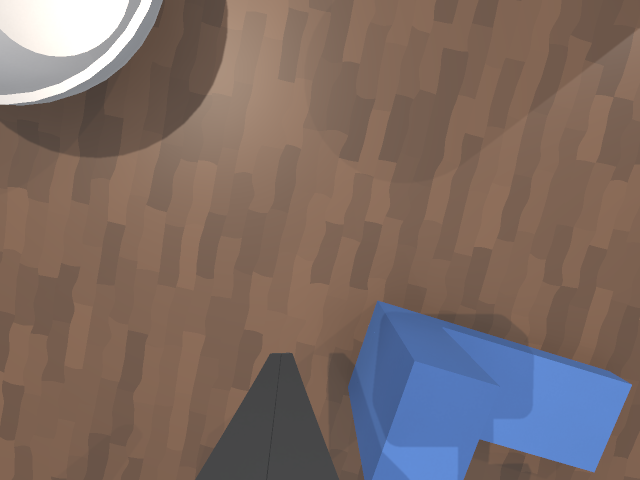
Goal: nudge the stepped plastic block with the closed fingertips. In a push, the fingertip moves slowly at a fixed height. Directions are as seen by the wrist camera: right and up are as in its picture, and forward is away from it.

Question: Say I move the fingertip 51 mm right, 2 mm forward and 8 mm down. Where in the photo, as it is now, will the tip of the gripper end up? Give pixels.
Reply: (451, 386)

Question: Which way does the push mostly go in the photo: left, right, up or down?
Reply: right

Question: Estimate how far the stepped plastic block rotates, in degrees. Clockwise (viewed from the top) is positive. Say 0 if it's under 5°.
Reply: 9
